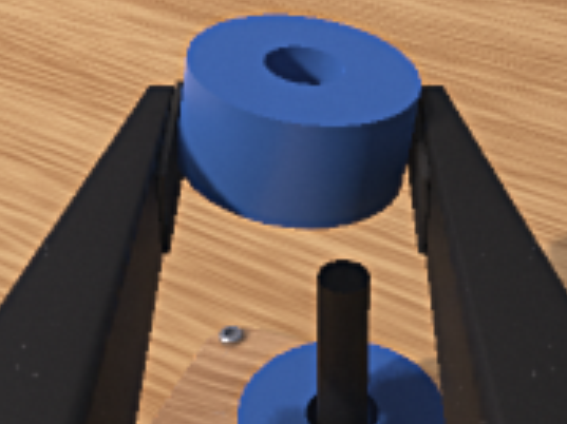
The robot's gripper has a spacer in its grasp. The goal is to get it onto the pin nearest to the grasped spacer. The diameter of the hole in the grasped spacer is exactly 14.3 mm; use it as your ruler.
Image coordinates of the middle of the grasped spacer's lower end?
(290, 161)

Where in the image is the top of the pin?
(343, 276)

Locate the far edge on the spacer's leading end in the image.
(292, 106)

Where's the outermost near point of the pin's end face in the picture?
(344, 293)

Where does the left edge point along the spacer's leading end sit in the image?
(176, 148)

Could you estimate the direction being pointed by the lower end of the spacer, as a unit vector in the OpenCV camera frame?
[-0.13, 0.93, 0.34]

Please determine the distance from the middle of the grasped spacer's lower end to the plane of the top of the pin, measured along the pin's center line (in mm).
23 mm

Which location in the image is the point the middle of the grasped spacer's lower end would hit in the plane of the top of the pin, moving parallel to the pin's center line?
(291, 267)

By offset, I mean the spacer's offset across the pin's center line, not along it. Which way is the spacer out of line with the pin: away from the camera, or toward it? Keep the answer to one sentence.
It is out of line away from the camera.

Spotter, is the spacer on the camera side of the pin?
No

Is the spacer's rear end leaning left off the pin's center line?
No

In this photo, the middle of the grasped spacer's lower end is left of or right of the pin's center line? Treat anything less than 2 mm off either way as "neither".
Left

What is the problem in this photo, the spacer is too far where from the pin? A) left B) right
A
